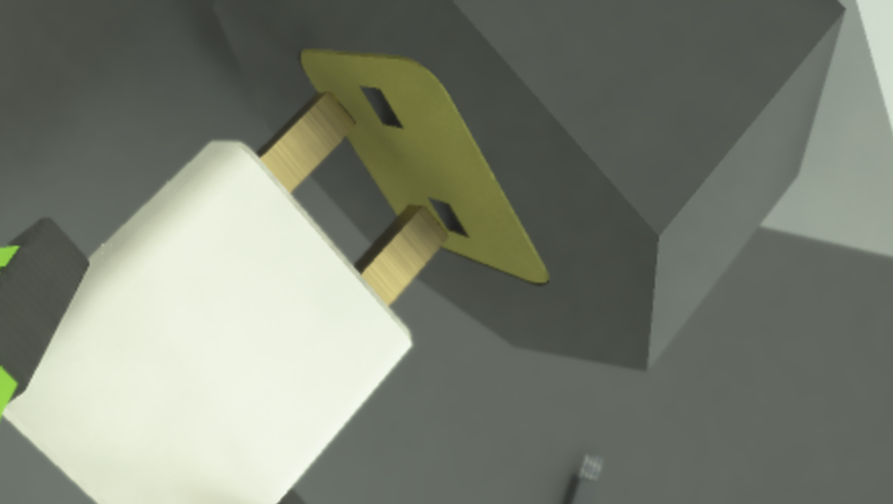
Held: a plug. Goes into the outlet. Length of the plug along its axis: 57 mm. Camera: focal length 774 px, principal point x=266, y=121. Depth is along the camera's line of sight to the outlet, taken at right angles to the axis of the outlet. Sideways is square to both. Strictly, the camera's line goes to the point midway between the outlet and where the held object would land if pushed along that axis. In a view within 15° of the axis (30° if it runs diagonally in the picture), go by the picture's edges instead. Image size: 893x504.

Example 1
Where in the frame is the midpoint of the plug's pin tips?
x=385, y=163
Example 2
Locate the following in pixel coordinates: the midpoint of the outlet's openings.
x=416, y=164
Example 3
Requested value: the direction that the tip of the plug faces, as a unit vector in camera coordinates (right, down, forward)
[0.69, -0.67, 0.28]
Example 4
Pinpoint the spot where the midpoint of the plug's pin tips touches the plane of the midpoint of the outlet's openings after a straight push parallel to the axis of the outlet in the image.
x=404, y=145
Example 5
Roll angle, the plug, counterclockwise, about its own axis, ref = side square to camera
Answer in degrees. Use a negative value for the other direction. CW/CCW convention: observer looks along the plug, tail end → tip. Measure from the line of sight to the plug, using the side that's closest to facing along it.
-22
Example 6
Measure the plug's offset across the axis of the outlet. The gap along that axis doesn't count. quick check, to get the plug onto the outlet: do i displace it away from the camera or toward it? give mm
away from the camera, 2.0 mm
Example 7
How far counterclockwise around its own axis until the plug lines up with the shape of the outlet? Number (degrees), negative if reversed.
-12
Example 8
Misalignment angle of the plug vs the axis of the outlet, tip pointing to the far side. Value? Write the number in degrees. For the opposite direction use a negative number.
-1
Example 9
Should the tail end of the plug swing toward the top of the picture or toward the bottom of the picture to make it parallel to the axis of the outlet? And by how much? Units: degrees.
Up, 2 degrees
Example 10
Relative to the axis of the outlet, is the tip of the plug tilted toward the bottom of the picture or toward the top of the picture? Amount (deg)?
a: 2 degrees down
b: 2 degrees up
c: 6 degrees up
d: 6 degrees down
b
